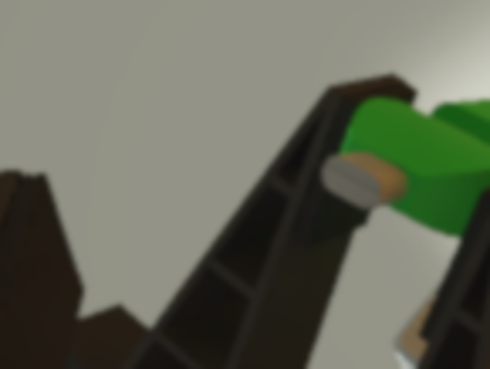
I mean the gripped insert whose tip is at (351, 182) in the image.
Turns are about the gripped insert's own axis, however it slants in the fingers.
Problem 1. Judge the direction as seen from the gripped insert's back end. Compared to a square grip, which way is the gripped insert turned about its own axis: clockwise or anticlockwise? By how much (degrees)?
clockwise, 4°

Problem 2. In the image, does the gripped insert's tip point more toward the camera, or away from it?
toward
